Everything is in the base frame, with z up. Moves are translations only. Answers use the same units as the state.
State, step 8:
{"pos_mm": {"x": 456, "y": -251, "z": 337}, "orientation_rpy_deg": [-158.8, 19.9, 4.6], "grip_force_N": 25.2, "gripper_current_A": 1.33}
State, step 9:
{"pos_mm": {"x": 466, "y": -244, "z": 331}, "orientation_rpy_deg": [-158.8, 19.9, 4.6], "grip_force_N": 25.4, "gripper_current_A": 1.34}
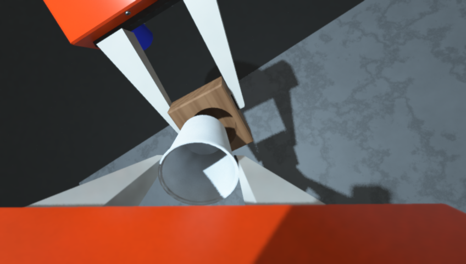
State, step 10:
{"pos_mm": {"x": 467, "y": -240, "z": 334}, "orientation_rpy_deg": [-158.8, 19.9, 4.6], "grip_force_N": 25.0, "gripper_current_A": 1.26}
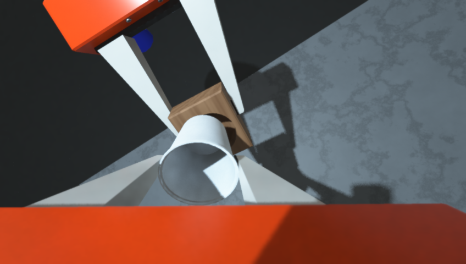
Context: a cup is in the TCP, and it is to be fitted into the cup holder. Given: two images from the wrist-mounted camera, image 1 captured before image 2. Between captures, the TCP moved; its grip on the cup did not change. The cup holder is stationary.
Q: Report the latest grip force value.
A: 25.0 N
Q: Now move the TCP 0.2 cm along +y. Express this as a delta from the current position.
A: {"x": 0, "y": 2, "z": 0}
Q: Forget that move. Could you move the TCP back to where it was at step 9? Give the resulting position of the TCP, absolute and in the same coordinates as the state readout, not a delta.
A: {"x": 466, "y": -244, "z": 331}
